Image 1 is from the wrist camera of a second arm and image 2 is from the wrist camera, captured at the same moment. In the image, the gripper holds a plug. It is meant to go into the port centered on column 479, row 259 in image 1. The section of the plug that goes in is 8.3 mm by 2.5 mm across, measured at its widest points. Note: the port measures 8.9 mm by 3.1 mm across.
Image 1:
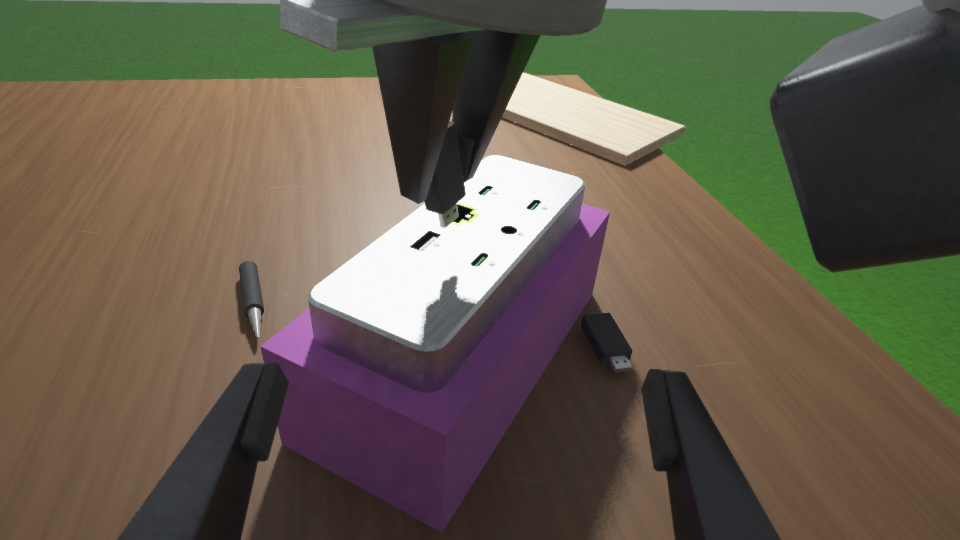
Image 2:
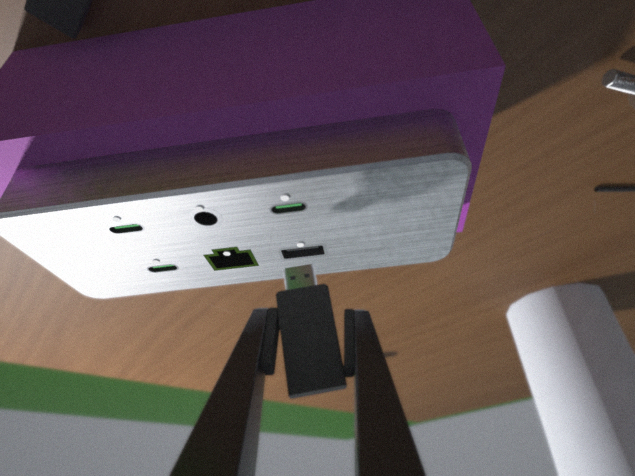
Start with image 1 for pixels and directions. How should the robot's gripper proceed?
Tilt the plug's tail end 10.1° right, pivoting on its leading end. Turn it 6.3° counterclockwise, as seen from its tail end. Shift the plug 10 mm right and 5 mm towards the camera. Then push it straight in.
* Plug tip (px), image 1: (449, 221)
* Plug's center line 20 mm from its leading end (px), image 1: (439, 165)
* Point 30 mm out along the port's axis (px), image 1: (485, 175)
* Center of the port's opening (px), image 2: (288, 208)
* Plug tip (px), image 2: (298, 267)
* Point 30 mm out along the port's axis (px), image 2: (288, 317)
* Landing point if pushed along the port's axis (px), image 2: (297, 234)
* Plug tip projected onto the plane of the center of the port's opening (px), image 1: (448, 249)
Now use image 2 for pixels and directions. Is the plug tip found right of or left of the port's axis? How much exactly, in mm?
Right, 2 mm
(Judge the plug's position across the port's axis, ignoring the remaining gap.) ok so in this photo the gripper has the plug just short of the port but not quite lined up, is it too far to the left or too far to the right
too far to the right
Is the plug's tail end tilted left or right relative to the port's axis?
Right
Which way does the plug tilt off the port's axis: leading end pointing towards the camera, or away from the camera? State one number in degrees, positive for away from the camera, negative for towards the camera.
-6.9
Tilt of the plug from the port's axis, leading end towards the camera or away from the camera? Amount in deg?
Towards, 6.9°
